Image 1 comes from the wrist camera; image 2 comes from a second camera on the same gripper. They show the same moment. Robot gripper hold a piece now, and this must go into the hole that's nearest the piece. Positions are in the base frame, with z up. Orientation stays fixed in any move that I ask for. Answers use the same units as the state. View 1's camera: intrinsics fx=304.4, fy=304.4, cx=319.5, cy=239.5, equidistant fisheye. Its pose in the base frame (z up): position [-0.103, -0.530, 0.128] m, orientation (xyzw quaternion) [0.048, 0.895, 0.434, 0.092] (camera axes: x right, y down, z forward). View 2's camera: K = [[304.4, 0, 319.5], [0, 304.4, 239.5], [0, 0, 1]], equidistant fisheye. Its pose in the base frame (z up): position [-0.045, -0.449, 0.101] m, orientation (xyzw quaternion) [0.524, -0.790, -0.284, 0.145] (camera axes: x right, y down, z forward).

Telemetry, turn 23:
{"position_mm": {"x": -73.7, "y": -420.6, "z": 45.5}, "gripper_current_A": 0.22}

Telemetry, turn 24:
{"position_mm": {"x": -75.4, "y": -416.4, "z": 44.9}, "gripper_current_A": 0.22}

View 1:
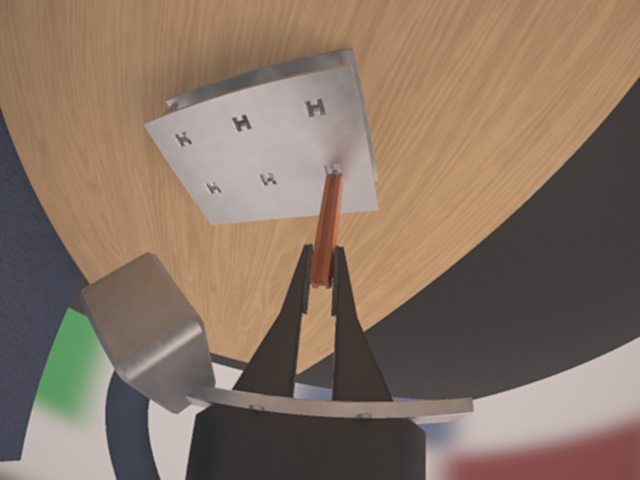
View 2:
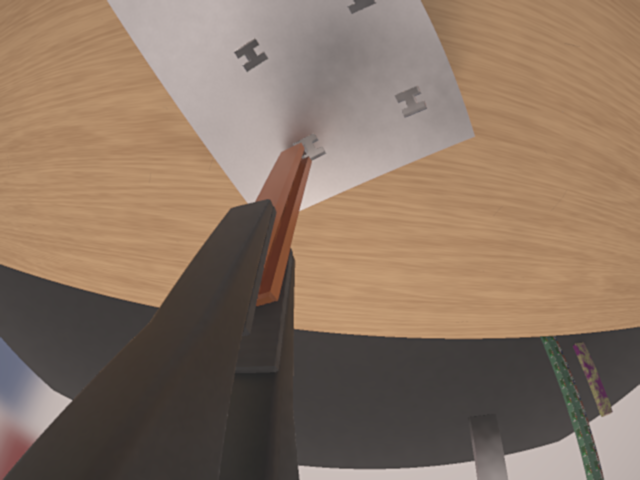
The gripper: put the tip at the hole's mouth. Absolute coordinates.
{"x": -75.1, "y": -421.7, "z": 43.1}
